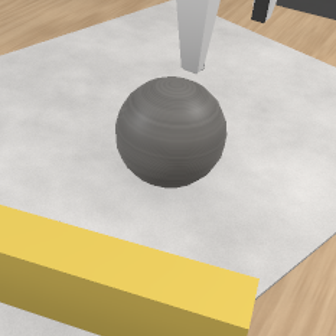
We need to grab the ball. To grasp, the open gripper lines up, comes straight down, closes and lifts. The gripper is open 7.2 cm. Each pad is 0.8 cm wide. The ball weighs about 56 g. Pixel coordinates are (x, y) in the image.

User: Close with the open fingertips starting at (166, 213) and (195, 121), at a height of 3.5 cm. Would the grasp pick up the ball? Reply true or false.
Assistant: false
